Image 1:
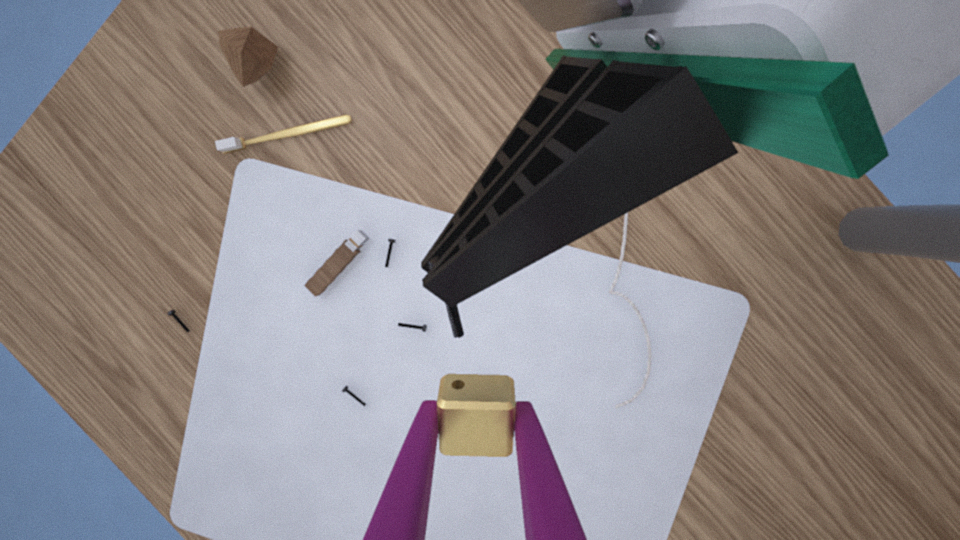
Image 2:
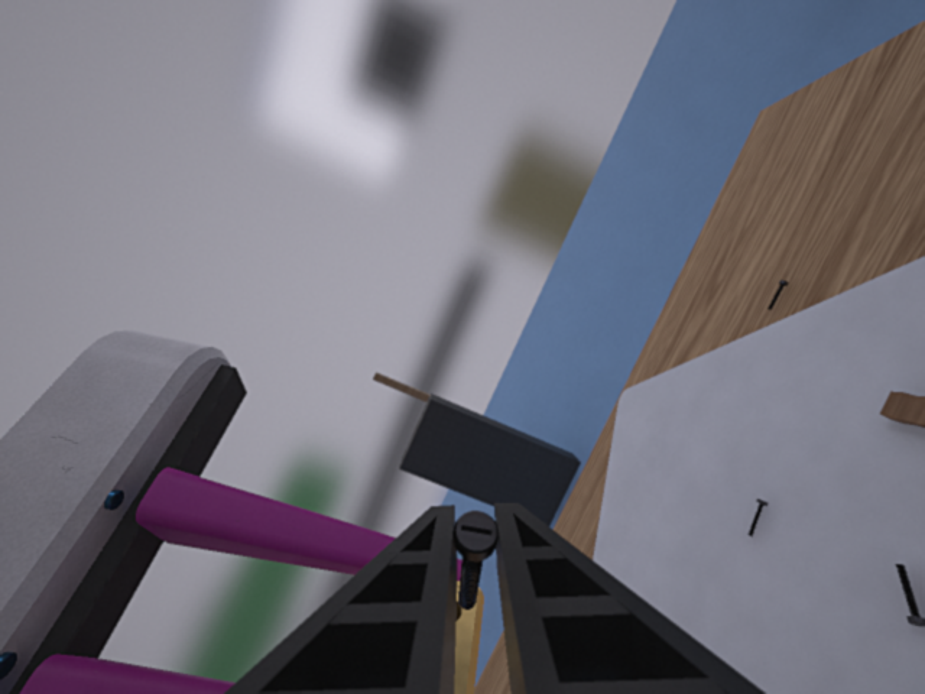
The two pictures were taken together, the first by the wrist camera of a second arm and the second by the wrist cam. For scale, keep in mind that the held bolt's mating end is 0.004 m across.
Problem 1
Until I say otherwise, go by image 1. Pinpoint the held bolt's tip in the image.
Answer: [458, 335]

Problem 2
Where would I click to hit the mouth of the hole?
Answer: [458, 384]

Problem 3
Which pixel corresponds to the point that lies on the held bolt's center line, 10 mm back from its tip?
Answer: [452, 310]

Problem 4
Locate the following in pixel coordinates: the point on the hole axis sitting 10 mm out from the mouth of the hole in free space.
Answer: [457, 362]

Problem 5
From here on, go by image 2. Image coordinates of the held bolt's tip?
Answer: [467, 600]

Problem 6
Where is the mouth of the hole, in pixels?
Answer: [452, 610]

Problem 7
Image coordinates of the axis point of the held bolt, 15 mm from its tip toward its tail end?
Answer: [471, 568]

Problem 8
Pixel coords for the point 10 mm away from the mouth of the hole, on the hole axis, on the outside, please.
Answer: [451, 603]

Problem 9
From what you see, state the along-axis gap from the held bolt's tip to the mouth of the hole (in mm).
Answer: 19 mm

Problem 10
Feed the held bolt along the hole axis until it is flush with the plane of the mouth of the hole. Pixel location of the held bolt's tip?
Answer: [465, 614]

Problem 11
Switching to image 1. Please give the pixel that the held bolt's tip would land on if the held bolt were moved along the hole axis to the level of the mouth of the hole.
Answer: [459, 377]

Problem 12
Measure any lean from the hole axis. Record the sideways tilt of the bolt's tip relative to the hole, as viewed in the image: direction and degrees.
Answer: Right, 10.9°

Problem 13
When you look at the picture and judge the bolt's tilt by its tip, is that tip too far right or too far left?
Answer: The tip is too far right.

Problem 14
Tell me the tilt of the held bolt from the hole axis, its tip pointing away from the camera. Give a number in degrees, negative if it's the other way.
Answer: -1.6

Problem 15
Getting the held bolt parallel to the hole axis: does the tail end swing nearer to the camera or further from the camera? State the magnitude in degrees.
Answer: nearer, 1.6°

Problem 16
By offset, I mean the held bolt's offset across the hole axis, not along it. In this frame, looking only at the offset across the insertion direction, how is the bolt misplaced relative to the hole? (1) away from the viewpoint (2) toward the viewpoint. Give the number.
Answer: 1

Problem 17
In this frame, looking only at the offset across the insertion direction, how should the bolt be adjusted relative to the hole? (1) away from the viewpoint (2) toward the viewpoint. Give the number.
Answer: 2
